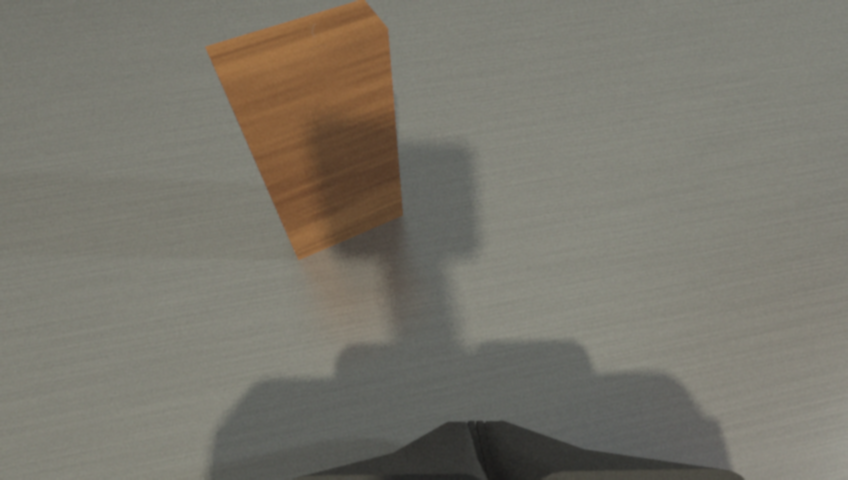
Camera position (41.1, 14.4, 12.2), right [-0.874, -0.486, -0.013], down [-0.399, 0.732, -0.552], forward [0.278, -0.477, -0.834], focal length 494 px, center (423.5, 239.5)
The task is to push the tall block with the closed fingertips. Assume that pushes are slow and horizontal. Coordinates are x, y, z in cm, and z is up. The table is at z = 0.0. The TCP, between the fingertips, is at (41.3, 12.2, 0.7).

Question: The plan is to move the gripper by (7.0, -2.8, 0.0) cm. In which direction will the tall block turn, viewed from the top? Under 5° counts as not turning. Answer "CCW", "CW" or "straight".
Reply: CW
